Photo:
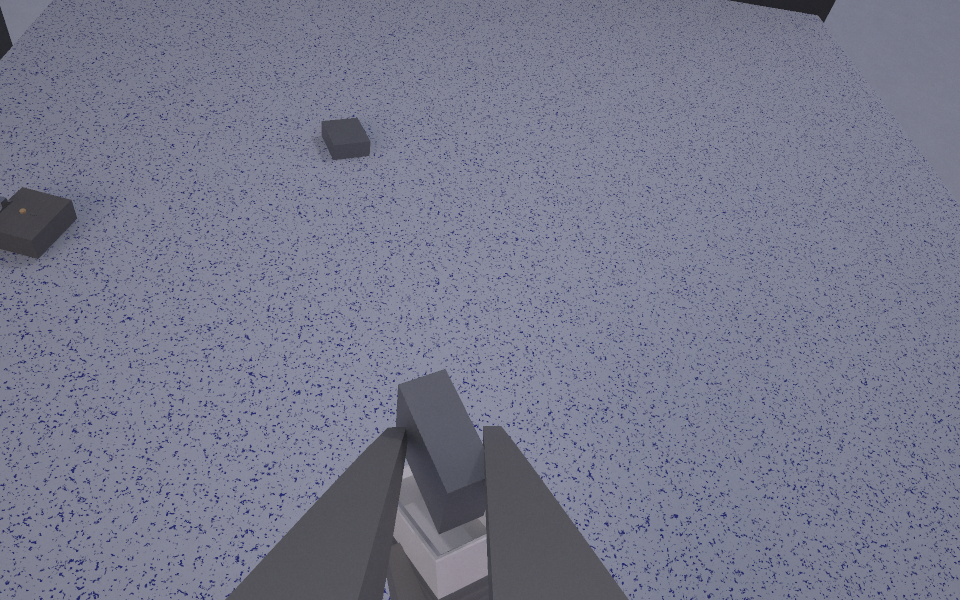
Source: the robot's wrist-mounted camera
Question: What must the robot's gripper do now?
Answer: Swing the gripped workpiece's tail end 6 deg to the left and 29 deg away from the viewer, pivoting on its leading end. Turn it 5 deg anticlockwise, as seen from its tail end. Shift the gripped workpiece 1 mm to the left and 1 mm away from the viewer. Then slide it straight in.
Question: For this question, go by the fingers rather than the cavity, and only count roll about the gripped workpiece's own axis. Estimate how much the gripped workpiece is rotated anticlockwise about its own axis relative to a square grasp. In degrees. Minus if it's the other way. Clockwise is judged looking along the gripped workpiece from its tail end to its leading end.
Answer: +24
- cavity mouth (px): (435, 501)
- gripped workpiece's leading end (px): (438, 473)
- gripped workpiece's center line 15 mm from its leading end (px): (442, 449)
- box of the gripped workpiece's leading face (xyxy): [395, 418, 483, 534]
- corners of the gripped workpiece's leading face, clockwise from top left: (395, 434), (437, 418), (483, 515), (438, 534)
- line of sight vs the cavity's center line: 49 deg
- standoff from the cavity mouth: 10 mm
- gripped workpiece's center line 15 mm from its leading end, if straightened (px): (434, 428)
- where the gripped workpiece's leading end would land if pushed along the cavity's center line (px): (440, 503)
